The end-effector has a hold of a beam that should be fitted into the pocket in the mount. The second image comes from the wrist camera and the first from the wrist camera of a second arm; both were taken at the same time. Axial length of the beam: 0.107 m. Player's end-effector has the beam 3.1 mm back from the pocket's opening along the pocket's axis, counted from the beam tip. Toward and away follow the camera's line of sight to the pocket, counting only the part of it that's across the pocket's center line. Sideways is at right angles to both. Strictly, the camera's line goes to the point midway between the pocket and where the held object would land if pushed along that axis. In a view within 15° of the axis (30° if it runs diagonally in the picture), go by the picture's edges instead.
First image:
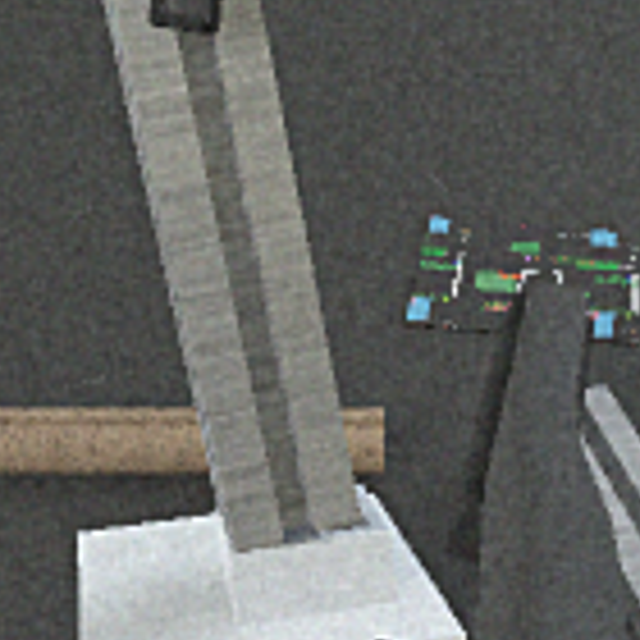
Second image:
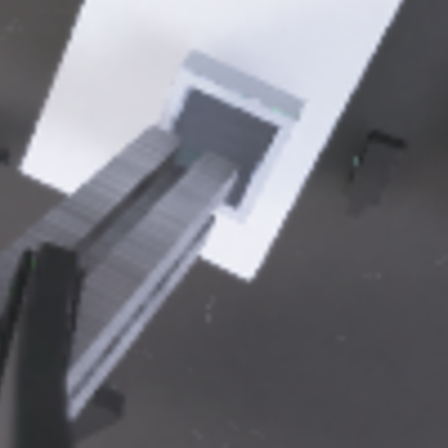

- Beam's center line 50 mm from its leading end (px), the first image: (225, 216)

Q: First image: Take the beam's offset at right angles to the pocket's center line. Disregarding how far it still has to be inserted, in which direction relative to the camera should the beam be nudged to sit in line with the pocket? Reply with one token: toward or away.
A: away

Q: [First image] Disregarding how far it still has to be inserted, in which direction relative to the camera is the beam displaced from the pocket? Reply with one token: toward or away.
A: toward

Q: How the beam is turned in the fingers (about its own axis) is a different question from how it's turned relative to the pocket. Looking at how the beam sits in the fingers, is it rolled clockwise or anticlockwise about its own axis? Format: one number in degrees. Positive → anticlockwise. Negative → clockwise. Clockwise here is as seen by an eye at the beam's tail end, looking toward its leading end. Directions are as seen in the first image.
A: 3
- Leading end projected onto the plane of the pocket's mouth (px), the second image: (181, 180)

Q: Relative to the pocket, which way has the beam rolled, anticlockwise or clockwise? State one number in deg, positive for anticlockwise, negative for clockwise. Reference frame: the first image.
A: 3
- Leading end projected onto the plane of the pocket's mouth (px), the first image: (291, 536)
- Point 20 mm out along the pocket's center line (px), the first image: (290, 402)

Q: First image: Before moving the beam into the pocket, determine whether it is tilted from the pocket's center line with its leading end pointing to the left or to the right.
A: Right

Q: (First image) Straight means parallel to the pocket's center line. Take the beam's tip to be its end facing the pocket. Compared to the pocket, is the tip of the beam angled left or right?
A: Right.
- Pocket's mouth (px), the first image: (300, 516)
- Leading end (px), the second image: (178, 186)
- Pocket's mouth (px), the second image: (212, 148)
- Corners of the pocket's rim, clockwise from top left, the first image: (233, 506), (349, 490), (371, 526), (246, 544)
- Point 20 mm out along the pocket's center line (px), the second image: (194, 183)
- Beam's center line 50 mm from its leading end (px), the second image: (92, 279)
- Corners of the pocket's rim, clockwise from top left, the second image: (187, 83), (280, 126), (237, 210), (148, 168)
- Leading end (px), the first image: (289, 518)
